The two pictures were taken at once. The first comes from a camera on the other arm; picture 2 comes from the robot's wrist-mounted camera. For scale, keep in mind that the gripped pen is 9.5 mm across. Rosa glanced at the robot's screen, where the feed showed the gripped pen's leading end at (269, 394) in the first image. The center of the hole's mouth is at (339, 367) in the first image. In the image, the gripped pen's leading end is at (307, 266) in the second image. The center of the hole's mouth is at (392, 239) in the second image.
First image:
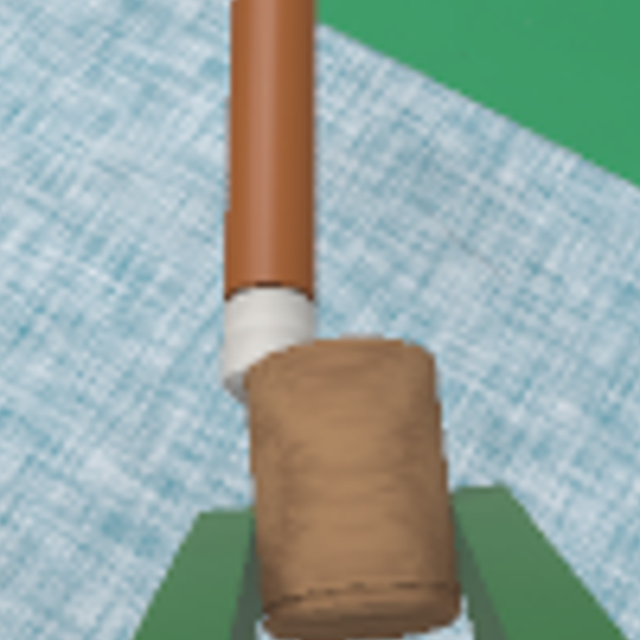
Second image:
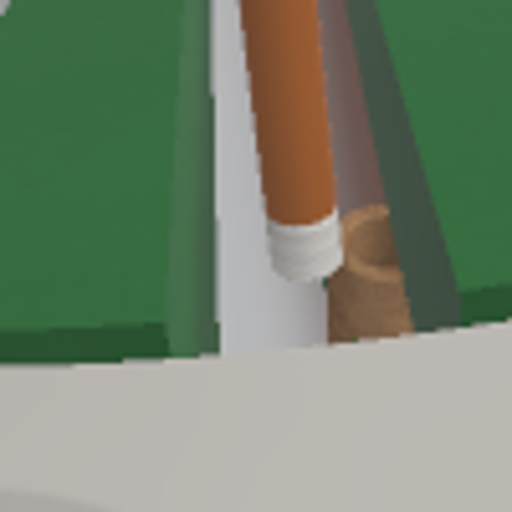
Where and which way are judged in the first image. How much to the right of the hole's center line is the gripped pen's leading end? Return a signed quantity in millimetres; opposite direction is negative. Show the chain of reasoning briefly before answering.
Leading end at (269, 394), hole at (339, 367)
Gap along the axis ≈ 1.8 mm
Pushed straight in, it lands at (270, 412)
Its miss has a component of 72.7 px to the left
Scale that way ≈ 10.51 px/mm
Offset = 72.7 / 10.51 = 6.9 mm
=> -6.9
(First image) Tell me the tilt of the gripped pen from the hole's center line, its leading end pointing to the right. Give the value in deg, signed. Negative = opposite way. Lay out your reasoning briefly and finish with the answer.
Leading end at (269, 394)
30 mm back along its center line: (272, 132)
If it were straight, that would be at (249, 122)
The difference has a component of 22.1 px to the right
At about 9.48 px/mm, that's 22.1 / 9.48 = 2.3 mm
Its tail end leans asin(2.3 / 30) = 4° that way, so its leading end points to the left
=> -4
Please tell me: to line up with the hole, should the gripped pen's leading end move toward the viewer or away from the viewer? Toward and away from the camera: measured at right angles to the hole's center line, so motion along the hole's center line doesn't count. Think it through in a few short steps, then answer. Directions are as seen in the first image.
The first image: leading end at (269, 394), hole at (339, 367)
The second image: leading end at (307, 266), hole at (392, 239)
Let g be the gap along the axis, d the offset away from the first image's camera, and s the offset to the right in the first image
s ≈ -6.9 mm
In the first image it looks -2.0 mm out along the axis: 0.95 g - 0.31 d - 0.01 s = -2.0
In the second image it looks -11.0 mm across the axis (right is positive): -0.99 d - 0.17 s = -11.0
Solving: g = 1.8 mm, d = 12.3 mm
=> toward
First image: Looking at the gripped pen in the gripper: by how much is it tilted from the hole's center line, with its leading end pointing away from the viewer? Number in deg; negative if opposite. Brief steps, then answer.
Leading end at (269, 394)
30 mm back along its center line: (272, 132)
If it were straight, that would be at (249, 122)
The difference has a component of 10.7 px away from the viewer
At about 4.16 px/mm, that's 10.7 / 4.16 = 2.6 mm
Its tail end leans asin(2.6 / 30) = 5° that way, so its leading end points toward the viewer
=> -5
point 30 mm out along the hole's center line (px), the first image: (314, 77)
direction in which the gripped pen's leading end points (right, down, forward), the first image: [0.02, 0.92, -0.38]
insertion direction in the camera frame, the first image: [0.09, 0.95, -0.30]
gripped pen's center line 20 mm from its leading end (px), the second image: (293, 143)
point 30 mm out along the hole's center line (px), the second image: (399, 62)
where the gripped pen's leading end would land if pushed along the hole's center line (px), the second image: (307, 276)
